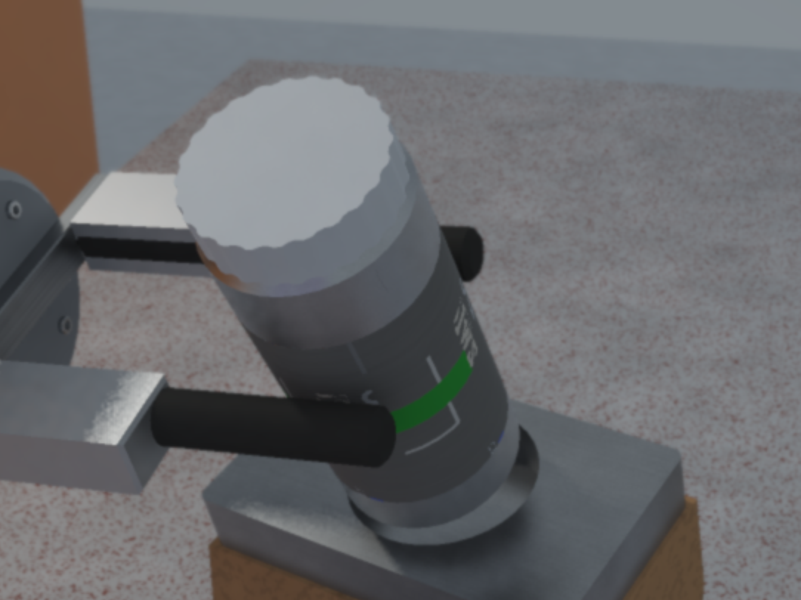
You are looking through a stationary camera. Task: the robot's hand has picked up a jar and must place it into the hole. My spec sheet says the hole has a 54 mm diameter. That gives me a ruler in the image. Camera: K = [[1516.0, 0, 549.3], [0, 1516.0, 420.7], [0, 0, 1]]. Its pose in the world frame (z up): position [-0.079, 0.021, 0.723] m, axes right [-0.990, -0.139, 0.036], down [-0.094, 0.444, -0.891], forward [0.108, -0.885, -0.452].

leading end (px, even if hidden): [430, 450]
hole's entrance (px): [442, 472]
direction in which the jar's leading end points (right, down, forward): [0.20, 0.54, 0.82]
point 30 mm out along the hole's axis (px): [422, 391]
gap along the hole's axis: 12 mm
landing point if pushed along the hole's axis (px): [438, 482]
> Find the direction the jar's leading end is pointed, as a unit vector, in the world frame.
[-0.16, -0.51, -0.84]
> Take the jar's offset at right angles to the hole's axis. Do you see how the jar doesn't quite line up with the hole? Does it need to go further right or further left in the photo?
It needs to go further right.
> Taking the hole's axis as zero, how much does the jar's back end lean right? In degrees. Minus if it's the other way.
-8
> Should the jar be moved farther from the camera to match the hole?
Yes
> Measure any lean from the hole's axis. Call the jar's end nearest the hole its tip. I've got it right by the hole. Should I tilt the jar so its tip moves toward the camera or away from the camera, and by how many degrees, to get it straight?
Tip toward the camera, 13°
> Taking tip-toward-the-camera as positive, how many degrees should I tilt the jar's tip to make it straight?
13 degrees
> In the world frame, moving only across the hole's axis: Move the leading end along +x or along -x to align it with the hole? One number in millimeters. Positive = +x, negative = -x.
0
